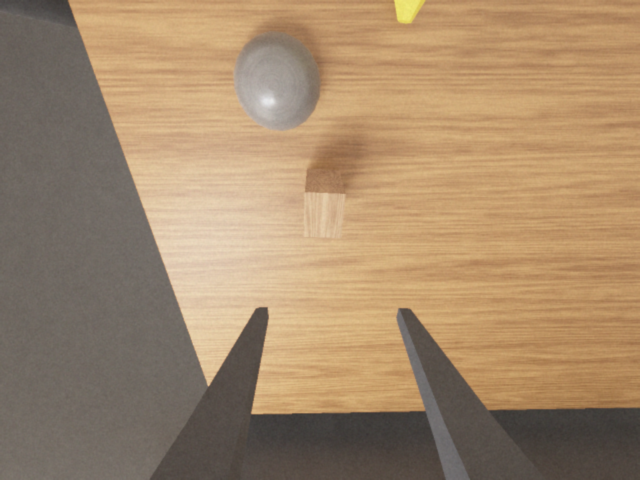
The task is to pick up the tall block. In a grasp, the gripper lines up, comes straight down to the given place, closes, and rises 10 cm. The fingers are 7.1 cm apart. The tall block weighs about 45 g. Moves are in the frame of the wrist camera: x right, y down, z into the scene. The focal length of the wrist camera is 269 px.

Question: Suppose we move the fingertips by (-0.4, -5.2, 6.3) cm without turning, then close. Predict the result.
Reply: The fingers miss it, and close on air.
